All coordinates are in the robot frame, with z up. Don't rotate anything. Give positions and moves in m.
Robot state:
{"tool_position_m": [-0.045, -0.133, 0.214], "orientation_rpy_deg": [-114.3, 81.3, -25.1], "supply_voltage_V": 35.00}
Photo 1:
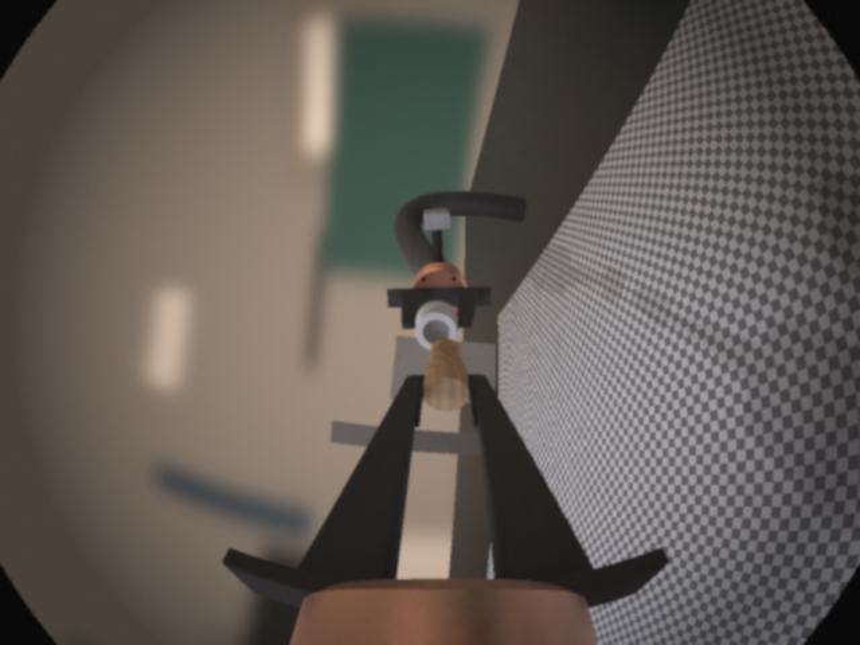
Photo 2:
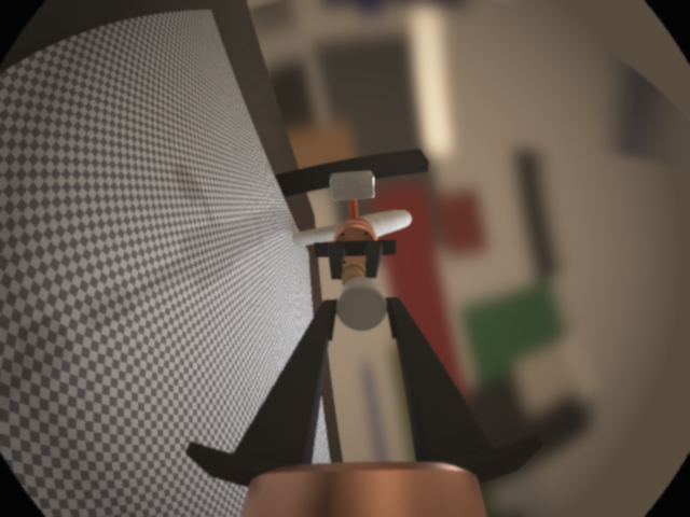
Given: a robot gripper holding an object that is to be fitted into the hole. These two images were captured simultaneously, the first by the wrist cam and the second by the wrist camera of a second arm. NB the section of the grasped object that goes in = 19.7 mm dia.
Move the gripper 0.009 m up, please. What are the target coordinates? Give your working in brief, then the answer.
Now at [-0.045, -0.133, 0.214]
Move by [0.000, 0.000, 0.009]
x: -0.045 + 0.000 = -0.045
y: -0.133 + 0.000 = -0.133
z: 0.214 + 0.009 = 0.223
Answer: [-0.045, -0.133, 0.223]
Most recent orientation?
[-114.3, 81.3, -25.1]
